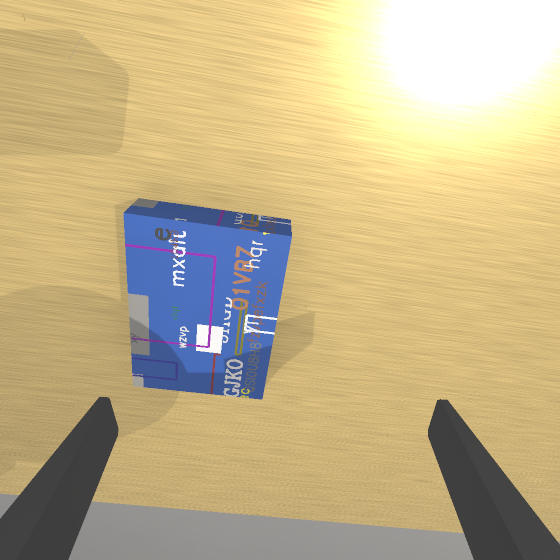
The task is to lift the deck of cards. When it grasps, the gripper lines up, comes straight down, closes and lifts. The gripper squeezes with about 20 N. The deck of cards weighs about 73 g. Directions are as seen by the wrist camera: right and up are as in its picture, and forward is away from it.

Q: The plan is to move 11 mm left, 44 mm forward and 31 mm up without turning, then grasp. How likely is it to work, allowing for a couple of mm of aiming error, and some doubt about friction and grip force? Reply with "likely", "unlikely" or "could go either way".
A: could go either way

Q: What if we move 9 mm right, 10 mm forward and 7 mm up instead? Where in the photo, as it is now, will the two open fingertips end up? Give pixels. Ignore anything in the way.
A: [155, 382] and [448, 384]

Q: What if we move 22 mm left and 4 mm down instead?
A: [41, 425] and [360, 427]
